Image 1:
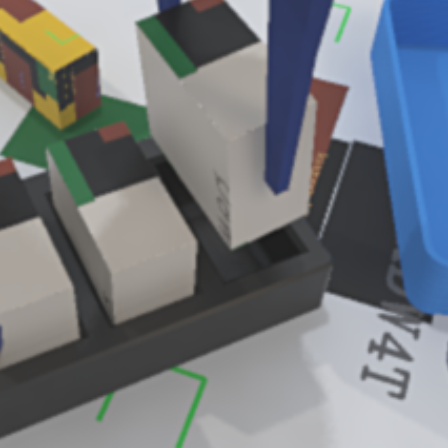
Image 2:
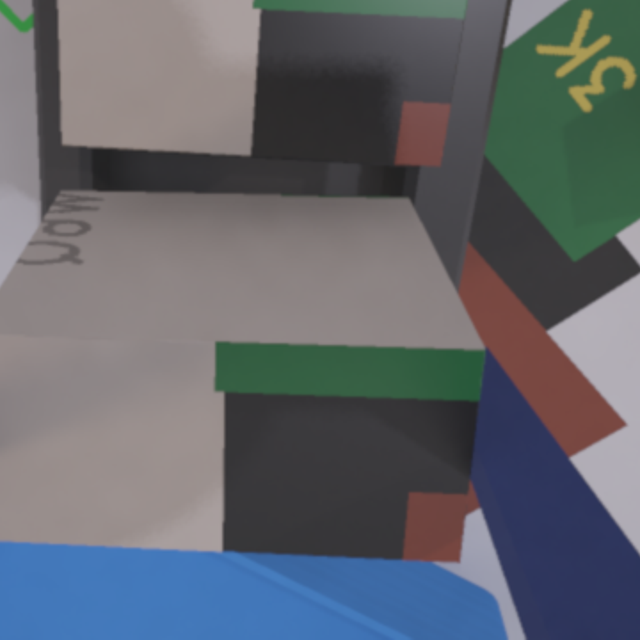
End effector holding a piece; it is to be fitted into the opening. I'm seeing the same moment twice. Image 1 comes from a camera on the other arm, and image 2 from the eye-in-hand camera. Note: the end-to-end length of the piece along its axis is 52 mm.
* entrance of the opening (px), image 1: (224, 203)
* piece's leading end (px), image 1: (225, 173)
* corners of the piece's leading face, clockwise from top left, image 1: (150, 135), (220, 104), (307, 213), (231, 250)
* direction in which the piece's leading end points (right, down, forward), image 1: [0.08, 0.60, 0.80]
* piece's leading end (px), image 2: (231, 273)
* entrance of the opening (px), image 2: (242, 233)
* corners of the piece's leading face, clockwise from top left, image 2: (61, 190), (408, 196), (395, 353), (69, 343)
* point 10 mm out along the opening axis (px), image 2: (241, 258)
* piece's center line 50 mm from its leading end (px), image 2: (221, 442)
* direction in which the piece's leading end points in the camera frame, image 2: [0.08, -0.33, 0.94]
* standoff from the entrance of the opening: 19 mm
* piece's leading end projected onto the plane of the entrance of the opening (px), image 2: (234, 224)
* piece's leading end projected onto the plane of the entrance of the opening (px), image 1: (222, 208)

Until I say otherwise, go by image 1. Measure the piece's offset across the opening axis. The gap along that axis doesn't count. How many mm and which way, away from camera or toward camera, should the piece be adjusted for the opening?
2 mm away from the camera.

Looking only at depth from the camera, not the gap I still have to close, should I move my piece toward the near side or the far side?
Toward the far side.

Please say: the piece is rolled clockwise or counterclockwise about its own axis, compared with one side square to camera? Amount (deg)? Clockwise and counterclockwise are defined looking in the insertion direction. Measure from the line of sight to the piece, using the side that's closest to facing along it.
counterclockwise, 28°

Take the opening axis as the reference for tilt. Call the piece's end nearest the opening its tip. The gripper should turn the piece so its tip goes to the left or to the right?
So the tip goes to the left.

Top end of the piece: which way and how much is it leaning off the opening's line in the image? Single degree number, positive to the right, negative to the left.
-5°

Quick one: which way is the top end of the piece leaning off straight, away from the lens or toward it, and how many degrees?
Toward the lens, 3°

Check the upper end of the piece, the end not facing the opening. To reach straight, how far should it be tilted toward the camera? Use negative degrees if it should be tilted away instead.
-3°

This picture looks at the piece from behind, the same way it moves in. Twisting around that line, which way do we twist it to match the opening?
Clockwise.

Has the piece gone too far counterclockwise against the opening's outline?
Yes

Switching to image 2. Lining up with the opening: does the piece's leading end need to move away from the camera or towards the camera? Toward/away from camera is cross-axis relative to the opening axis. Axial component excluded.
away
